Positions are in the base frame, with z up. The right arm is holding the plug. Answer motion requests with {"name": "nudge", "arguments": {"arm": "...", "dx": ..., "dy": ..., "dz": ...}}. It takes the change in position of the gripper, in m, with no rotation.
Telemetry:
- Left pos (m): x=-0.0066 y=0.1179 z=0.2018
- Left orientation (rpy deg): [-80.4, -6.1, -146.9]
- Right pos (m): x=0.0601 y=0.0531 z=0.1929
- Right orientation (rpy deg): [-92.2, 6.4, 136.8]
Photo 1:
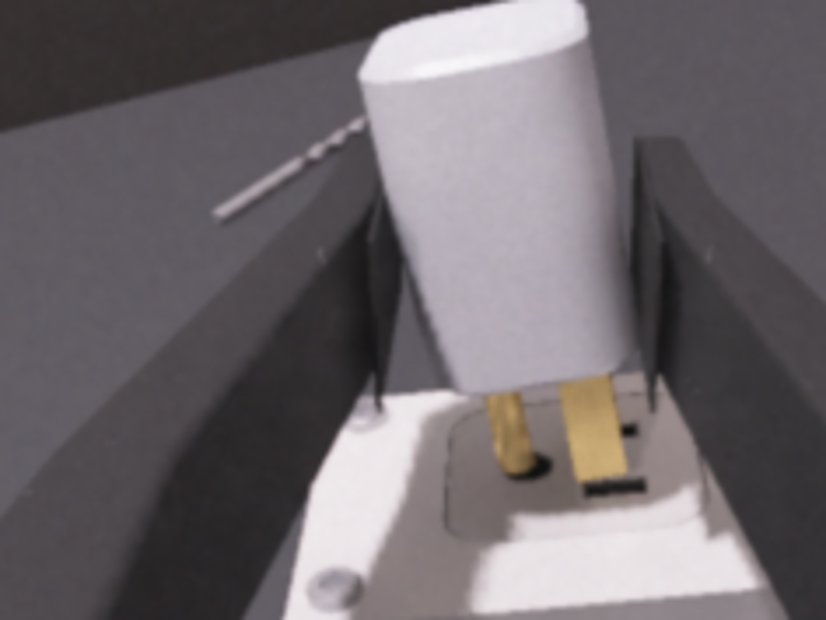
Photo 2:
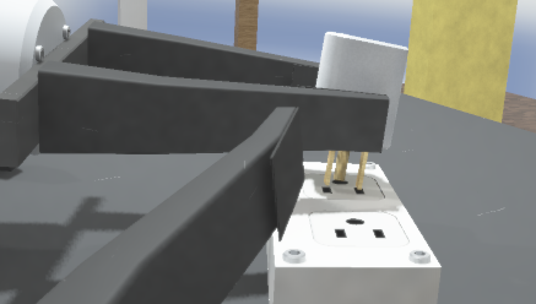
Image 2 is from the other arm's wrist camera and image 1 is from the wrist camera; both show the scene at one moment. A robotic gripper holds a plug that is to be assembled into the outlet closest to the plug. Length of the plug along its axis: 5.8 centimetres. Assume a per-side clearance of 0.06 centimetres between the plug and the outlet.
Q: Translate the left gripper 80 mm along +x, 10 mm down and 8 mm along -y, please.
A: {"name": "nudge", "arguments": {"arm": "left", "dx": 0.0800, "dy": -0.0080, "dz": -0.0100}}
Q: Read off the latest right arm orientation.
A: [-92.2, 6.4, 136.8]
